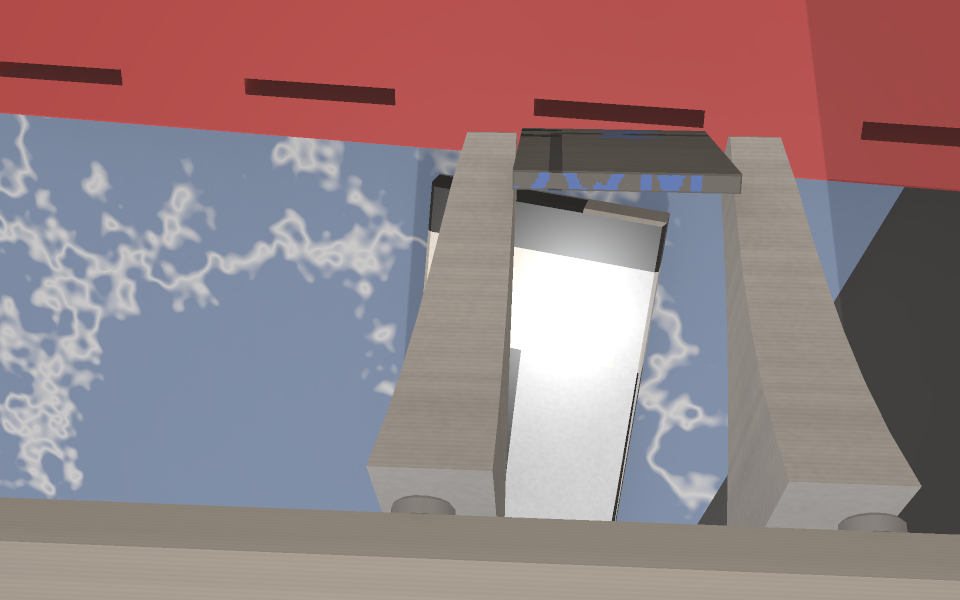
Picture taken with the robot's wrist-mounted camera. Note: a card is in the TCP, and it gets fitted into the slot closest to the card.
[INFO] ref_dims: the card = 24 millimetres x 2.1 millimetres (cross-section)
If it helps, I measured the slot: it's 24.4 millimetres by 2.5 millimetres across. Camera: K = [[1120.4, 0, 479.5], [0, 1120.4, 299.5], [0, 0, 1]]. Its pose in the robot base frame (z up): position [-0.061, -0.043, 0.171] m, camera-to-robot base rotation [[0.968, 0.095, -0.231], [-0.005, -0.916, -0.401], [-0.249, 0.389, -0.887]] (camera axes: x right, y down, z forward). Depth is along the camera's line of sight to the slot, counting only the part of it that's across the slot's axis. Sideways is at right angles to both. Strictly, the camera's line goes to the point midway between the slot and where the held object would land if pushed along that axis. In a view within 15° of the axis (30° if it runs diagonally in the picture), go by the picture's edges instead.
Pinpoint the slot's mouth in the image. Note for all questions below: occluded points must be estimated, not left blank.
(617, 113)

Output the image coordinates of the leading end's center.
(612, 137)

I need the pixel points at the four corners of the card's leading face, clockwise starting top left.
(522, 127), (704, 130), (703, 146), (522, 143)

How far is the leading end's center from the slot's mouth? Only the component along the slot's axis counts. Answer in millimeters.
13 mm

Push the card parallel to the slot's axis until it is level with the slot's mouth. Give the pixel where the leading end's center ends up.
(625, 113)

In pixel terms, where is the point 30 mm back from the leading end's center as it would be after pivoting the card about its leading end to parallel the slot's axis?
(572, 208)

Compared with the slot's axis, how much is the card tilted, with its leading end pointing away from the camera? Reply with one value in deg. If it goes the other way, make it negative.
+11

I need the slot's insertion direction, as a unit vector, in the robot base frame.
[0.00, 0.00, -1.00]

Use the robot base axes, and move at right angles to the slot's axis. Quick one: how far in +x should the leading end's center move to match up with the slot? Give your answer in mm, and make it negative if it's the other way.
-1

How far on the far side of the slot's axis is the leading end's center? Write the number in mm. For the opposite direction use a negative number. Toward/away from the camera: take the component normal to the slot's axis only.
-1

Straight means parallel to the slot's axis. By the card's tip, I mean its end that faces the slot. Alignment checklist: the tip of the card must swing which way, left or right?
right

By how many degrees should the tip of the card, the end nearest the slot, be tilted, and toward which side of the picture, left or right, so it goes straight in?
6° to the right

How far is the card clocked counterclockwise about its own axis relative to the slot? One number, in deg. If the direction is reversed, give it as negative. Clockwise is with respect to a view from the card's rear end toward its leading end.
+1

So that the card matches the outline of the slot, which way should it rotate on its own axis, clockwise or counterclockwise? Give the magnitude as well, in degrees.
clockwise, 1°

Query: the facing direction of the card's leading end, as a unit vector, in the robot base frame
[-0.18, -0.12, -0.98]
